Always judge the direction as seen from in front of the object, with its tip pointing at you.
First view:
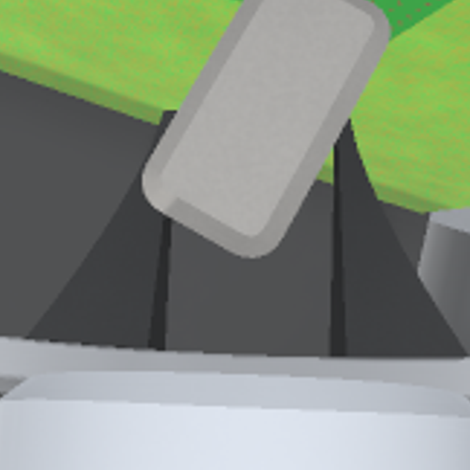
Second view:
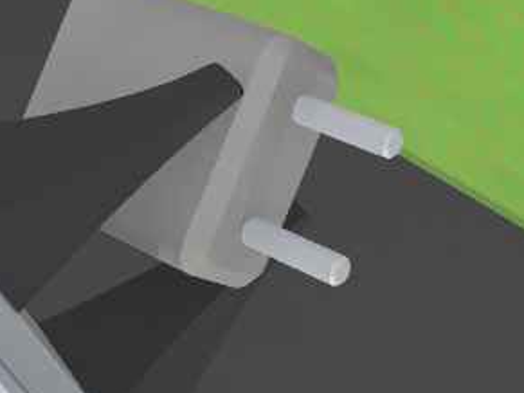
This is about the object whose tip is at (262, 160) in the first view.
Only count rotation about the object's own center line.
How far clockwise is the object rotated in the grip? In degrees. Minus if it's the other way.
-27
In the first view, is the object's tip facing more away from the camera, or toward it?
away
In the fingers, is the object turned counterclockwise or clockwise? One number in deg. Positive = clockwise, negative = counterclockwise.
-27
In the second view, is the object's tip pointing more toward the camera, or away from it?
toward
